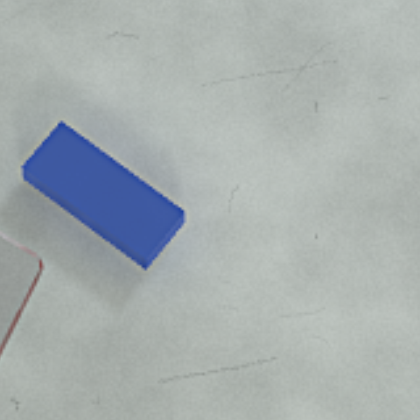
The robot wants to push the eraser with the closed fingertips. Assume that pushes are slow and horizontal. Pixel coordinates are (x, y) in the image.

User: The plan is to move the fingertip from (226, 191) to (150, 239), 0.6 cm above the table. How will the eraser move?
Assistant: It slides, and turns clockwise by about 25° (seen from above).
